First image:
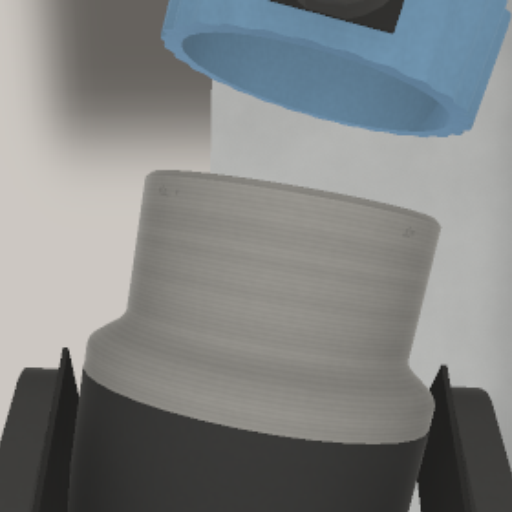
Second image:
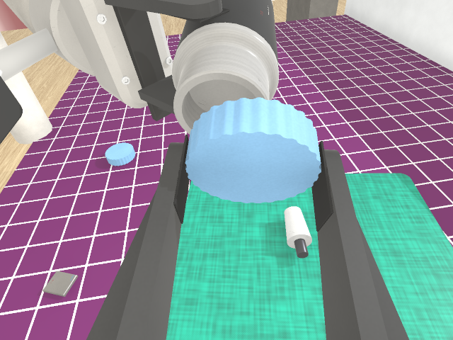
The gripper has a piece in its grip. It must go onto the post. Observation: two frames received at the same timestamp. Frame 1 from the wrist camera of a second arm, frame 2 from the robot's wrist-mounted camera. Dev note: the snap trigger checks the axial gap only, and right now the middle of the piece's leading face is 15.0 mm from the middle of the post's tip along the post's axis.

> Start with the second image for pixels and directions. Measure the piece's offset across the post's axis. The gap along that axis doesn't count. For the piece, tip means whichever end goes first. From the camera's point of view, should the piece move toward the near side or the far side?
Toward the far side.
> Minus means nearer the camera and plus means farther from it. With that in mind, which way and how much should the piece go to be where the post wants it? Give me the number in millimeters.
+1 mm
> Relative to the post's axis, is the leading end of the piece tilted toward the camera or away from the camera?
toward
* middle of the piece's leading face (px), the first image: [314, 87]
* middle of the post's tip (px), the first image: [292, 198]
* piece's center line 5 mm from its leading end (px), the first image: [326, 47]
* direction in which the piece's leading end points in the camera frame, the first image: [-0.27, 0.92, 0.27]
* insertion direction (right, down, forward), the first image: [-0.17, 0.95, 0.26]
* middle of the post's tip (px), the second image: [221, 114]
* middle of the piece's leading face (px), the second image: [252, 143]
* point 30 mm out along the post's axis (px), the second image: [213, 178]
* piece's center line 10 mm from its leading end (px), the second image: [251, 168]
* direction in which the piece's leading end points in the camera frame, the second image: [0.06, -0.85, 0.53]
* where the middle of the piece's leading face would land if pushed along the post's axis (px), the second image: [252, 114]
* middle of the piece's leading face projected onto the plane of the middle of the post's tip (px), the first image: [291, 204]
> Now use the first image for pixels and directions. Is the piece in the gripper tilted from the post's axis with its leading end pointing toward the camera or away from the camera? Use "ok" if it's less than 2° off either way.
ok
